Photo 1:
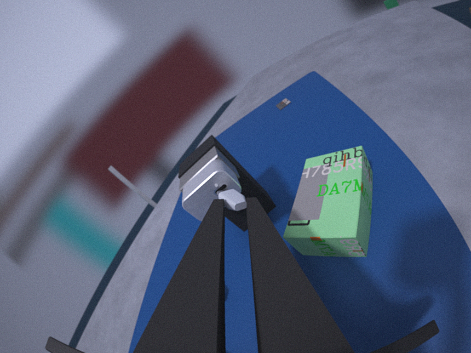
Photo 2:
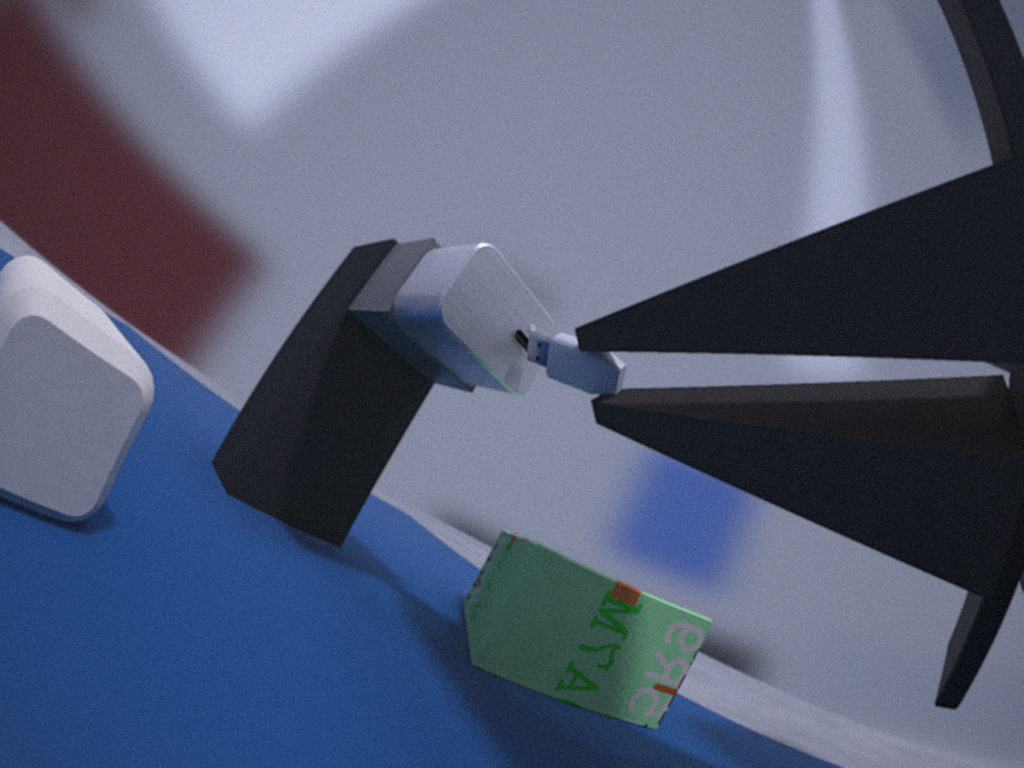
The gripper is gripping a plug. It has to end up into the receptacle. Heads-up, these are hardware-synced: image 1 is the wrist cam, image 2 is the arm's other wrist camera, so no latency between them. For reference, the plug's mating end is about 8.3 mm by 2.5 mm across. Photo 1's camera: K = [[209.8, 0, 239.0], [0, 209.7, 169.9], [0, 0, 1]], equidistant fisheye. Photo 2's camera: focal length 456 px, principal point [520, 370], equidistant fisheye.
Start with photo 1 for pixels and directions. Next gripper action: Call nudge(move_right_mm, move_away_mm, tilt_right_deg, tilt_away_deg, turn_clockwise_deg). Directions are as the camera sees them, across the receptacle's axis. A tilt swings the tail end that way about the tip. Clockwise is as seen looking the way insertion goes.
nudge(-0.6, -0.7, -17, 7, -38)
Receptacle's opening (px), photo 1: [220, 189]
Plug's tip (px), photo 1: [222, 191]
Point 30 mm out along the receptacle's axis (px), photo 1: [228, 217]
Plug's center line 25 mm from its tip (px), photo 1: [240, 206]
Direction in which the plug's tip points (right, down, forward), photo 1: [-0.45, -0.21, 0.86]
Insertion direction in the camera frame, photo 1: [-0.20, -0.41, 0.89]
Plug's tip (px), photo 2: [530, 345]
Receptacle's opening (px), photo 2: [524, 341]
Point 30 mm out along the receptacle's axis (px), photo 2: [626, 354]
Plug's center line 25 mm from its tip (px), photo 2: [620, 379]
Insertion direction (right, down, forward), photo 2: [-0.72, -0.13, 0.68]
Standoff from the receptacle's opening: 2.3 mm
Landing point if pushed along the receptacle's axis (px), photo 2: [523, 345]
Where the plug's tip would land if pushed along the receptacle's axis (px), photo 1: [222, 189]

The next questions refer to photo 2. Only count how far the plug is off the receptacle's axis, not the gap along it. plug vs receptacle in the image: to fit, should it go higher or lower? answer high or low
high

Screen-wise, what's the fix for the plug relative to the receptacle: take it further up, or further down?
Take it further up on the screen.

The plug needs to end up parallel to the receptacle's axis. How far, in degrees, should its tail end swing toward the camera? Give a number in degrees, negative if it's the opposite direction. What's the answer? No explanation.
+14.2
